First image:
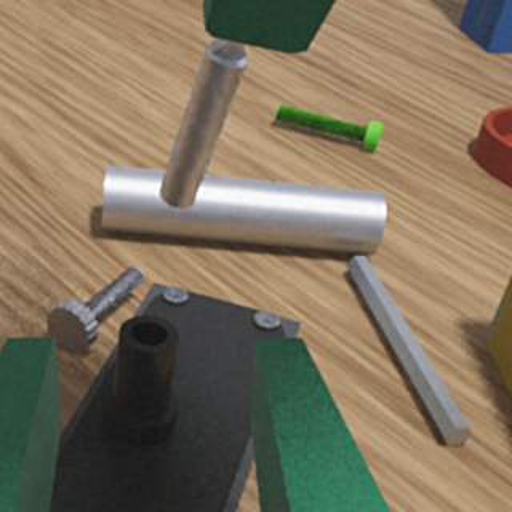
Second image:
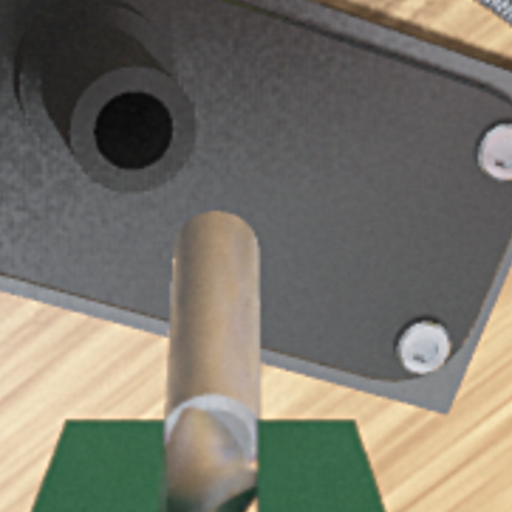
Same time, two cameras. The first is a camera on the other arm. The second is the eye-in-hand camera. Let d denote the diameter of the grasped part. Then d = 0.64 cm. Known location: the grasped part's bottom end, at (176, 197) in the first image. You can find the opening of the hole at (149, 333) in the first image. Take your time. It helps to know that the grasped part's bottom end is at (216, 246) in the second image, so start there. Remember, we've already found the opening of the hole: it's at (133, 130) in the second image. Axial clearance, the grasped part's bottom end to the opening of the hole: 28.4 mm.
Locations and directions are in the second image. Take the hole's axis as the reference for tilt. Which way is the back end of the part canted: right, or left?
It's canted left.
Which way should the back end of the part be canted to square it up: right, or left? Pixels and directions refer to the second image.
It should be canted right.
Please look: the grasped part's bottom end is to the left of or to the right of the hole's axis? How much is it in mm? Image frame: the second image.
1 mm right
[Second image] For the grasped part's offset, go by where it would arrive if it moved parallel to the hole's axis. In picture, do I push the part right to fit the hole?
No
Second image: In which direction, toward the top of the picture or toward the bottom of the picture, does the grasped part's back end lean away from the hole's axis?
Down
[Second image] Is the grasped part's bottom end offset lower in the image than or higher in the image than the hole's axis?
Lower
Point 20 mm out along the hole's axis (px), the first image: (160, 242)
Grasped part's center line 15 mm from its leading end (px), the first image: (201, 127)
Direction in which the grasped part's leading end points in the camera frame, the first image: [-0.25, 0.57, 0.78]
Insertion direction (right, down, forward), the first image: [-0.11, 0.76, 0.64]
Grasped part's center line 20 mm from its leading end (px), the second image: (213, 373)
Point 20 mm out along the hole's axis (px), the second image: (181, 193)
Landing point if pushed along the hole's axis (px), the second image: (143, 150)
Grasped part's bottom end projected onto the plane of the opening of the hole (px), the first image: (158, 331)
